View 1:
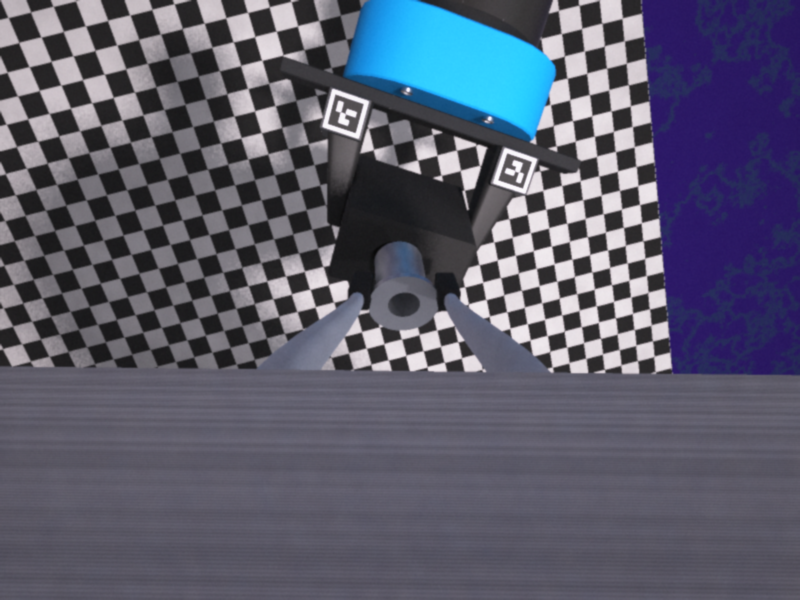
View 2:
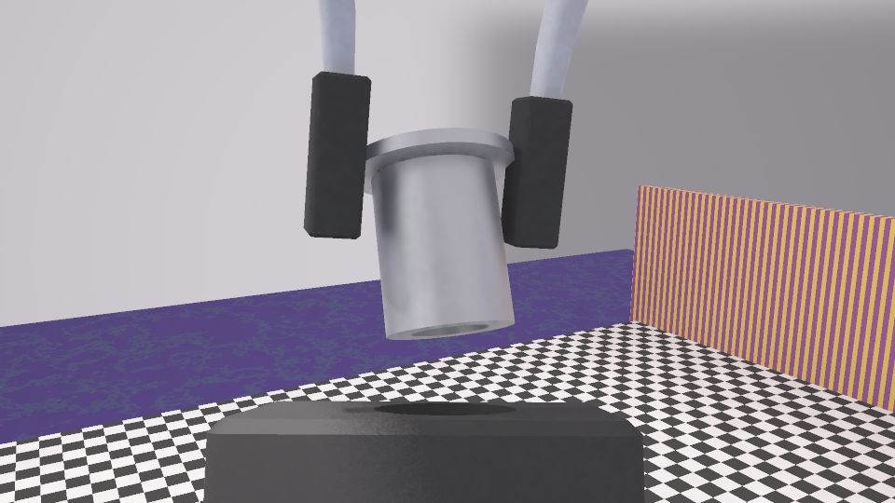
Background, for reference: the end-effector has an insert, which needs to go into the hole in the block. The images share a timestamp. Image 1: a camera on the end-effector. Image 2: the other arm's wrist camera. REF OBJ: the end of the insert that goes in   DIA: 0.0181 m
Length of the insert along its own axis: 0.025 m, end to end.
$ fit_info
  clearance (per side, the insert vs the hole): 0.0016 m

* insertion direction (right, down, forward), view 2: [0.00, 0.99, -0.13]
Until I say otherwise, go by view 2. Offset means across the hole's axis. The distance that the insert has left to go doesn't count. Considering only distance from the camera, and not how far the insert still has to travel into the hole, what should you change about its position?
Move it farther from the camera
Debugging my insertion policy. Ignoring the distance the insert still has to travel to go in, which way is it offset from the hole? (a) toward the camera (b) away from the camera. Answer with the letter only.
a
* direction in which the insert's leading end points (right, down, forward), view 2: [0.12, 0.97, -0.21]
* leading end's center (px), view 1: [398, 261]
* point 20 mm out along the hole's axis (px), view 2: [445, 275]
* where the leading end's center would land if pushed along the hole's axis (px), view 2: [450, 413]
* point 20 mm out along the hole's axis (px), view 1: [393, 291]
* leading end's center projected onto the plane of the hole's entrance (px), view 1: [398, 247]
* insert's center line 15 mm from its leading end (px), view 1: [401, 286]
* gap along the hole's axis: 11.4 mm
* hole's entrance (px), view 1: [394, 264]
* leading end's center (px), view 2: [450, 330]
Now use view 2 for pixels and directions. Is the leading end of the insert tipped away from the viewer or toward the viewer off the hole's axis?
toward
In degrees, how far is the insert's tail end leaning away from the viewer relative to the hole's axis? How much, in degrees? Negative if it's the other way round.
+4
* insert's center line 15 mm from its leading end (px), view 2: [438, 227]
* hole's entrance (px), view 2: [445, 408]
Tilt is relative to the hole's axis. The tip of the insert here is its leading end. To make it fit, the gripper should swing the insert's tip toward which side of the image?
Left
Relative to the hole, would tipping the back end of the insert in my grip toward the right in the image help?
Yes
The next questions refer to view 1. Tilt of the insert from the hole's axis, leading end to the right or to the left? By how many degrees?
6° left
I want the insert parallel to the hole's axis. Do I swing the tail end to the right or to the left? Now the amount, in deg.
6° left
